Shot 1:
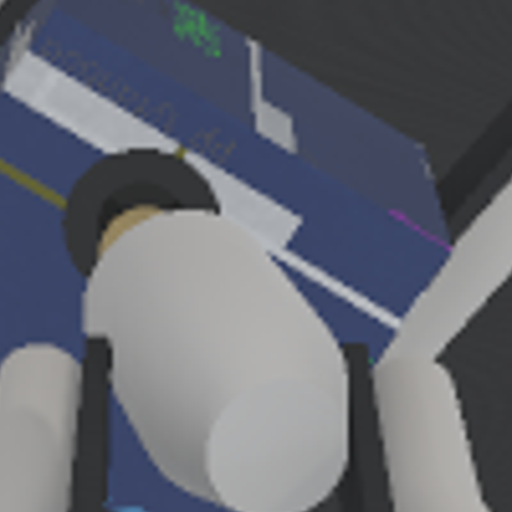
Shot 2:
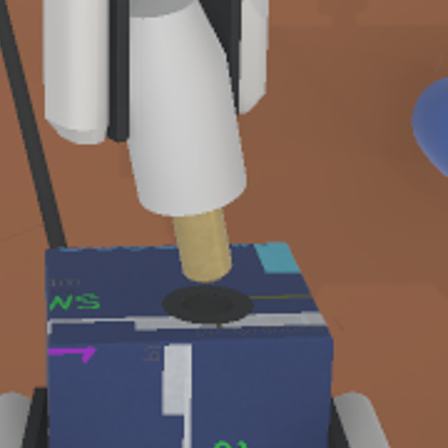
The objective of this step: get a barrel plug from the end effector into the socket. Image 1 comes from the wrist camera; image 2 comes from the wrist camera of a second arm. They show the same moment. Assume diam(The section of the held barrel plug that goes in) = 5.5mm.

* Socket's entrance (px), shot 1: (142, 225)
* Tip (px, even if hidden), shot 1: (140, 245)
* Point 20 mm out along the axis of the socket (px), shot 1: (136, 340)
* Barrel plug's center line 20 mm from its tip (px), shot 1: (218, 361)
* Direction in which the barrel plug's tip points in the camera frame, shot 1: [-0.24, -0.15, 0.96]
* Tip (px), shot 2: (208, 273)
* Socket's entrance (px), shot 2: (207, 304)
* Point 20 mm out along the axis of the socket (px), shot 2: (212, 134)
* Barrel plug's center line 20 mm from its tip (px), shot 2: (178, 113)
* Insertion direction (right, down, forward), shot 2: [-0.01, 0.95, 0.30]
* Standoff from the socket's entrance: 3.7 mm
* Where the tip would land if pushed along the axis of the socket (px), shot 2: (207, 304)
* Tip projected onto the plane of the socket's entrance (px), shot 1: (141, 225)

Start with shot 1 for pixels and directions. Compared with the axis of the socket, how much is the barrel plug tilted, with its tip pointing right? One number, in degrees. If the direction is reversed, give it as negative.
-14

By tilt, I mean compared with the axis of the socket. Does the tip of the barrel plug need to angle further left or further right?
Further right

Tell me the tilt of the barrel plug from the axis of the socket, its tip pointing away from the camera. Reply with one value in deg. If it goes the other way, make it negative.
1
